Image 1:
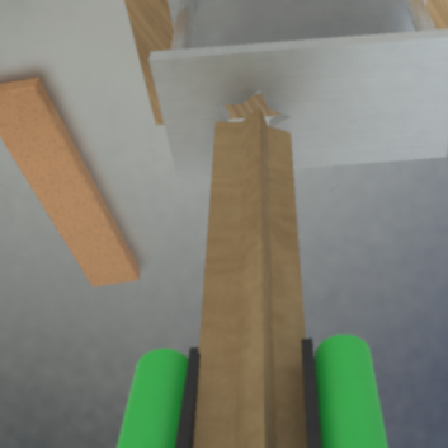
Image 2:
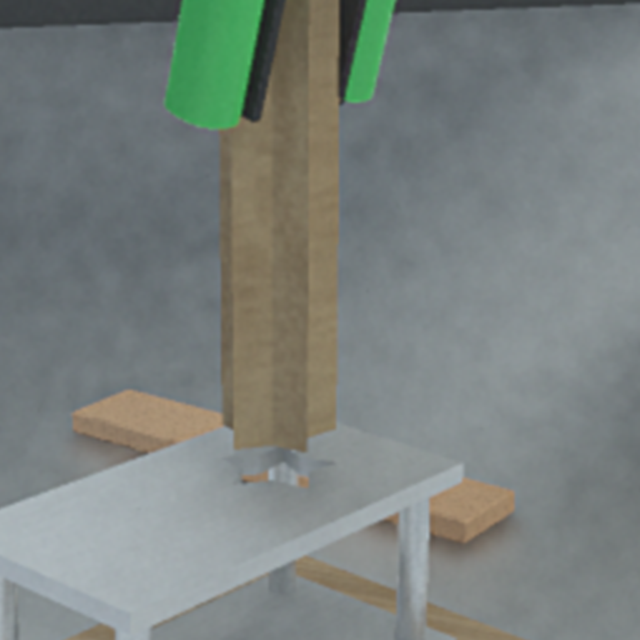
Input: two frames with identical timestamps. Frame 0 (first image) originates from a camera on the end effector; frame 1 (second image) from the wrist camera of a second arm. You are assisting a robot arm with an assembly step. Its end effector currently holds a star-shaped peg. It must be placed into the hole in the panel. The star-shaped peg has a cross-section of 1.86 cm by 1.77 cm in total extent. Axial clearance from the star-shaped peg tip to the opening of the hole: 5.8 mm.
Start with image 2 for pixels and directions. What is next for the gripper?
It's lined up and straight, so guide it straight in.

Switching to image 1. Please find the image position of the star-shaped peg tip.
(250, 136)

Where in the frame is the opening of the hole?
(250, 119)

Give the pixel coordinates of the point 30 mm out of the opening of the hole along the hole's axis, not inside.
(250, 219)

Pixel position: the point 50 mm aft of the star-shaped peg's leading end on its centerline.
(250, 341)

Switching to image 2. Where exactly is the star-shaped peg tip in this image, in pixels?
(276, 433)

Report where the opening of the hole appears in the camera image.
(276, 466)

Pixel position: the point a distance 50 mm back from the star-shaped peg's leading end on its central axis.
(276, 127)

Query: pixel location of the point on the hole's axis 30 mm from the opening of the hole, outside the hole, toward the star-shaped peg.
(277, 288)

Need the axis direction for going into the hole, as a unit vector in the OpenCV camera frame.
[-0.01, 0.96, 0.28]

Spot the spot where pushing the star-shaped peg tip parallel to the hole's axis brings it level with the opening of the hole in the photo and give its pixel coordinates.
(276, 467)

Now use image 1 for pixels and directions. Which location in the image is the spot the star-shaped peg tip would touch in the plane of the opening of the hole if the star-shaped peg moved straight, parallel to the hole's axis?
(250, 119)
